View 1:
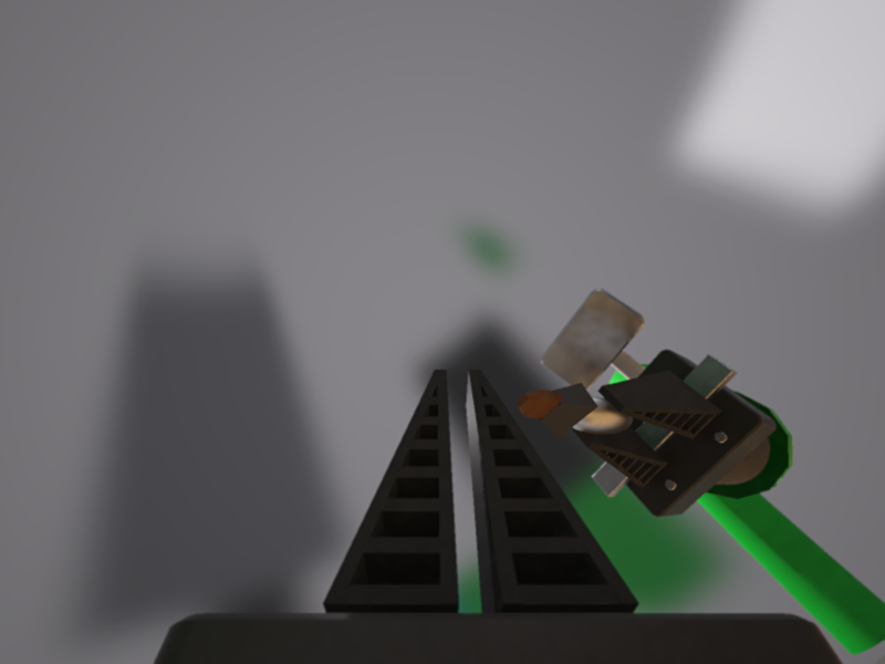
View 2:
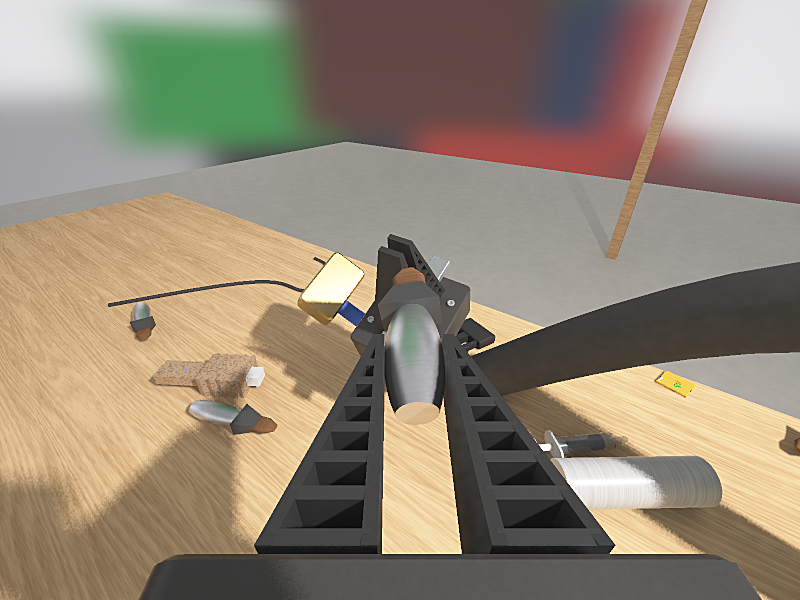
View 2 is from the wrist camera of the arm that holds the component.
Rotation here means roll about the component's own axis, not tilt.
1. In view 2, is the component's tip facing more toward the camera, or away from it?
Away

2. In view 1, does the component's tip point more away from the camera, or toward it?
Toward

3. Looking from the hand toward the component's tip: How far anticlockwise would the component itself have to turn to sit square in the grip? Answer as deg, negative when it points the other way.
-10

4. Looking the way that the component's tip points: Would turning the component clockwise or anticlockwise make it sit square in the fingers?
Clockwise
